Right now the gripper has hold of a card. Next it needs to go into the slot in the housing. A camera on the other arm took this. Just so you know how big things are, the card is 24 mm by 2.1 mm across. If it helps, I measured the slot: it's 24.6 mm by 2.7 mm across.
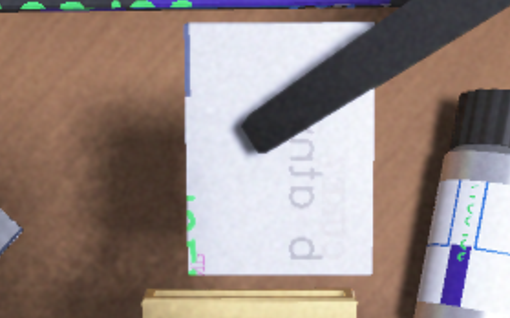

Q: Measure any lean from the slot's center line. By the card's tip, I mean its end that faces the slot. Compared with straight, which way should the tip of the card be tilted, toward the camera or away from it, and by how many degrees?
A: Away from the camera, 7.4°

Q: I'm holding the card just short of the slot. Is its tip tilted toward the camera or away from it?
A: Toward the camera.

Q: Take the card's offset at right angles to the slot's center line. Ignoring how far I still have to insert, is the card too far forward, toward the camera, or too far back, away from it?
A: It's too far back.

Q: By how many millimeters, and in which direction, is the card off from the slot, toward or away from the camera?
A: 2 mm away from the camera

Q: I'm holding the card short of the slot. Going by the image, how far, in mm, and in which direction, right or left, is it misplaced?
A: 4 mm, right

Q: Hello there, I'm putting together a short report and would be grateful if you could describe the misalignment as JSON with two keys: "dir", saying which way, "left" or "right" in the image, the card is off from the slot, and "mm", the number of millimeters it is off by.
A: {"dir": "right", "mm": 4}

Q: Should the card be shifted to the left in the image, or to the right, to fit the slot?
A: It should be shifted to the left.
